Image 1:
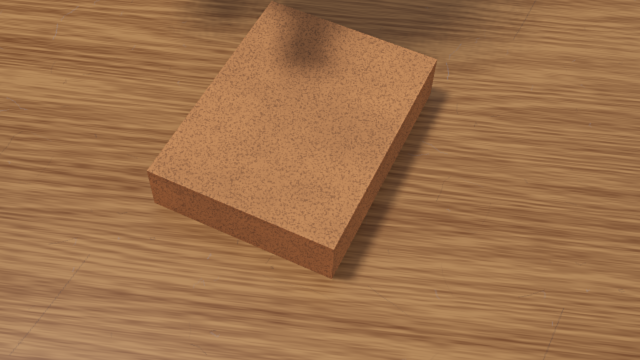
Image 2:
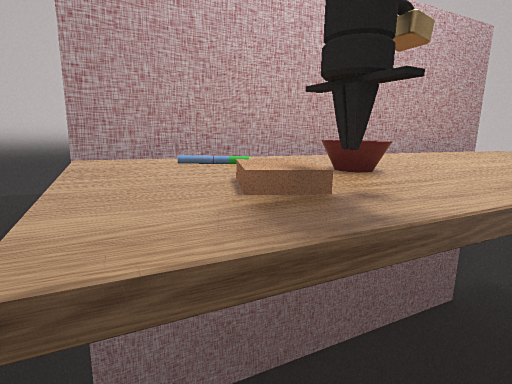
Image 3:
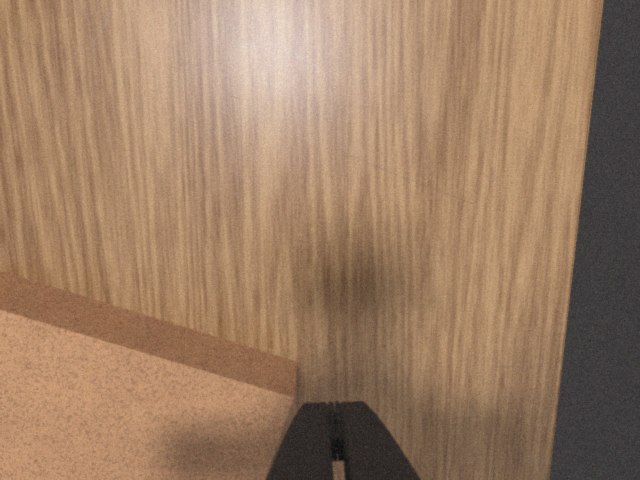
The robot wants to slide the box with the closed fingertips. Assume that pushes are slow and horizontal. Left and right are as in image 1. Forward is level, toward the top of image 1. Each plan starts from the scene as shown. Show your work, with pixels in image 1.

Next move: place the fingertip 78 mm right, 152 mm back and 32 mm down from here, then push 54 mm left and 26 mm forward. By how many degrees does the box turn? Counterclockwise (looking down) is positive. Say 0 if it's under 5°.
Center of mass: [299, 129]
Path: [423, 243] to [300, 193]
Looking along the push, its line passes 34 mm left of the center of mass.
Pushing on the left turns it clockwise.
Answer: -19

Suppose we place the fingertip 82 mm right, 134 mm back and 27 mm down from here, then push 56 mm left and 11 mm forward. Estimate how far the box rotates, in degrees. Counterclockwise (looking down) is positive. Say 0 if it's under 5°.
Center of mass: [299, 129]
Path: [431, 204] to [306, 182]
Looking along the push, its line passes 35 mm left of the center of mass.
Pushing on the left turns it clockwise.
Answer: -20

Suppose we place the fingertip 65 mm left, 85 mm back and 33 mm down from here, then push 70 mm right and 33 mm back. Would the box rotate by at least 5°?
Center of mass: [299, 129]
Path: [117, 121] to [260, 180]
Looking along the push, its line passes 36 mm right of the center of mass.
Pushing on the right turns it counterclockwise.
Answer: Yes

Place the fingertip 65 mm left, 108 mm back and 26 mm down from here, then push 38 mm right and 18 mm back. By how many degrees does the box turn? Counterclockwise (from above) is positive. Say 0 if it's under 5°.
Center of mass: [299, 129]
Path: [105, 151] to [186, 185]
Looking along the push, its line passes 57 mm right of the center of mass.
Pushing on the right turns it counterclockwise.
Answer: 12

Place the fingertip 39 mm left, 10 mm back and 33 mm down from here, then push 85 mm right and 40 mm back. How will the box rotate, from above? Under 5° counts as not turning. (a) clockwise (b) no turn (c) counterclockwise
Center of mass: [299, 129]
Path: [184, 11] to [346, 70]
Looking along the push, its line passes 43 mm left of the center of mass.
Pushing on the left turns it clockwise.
Answer: a
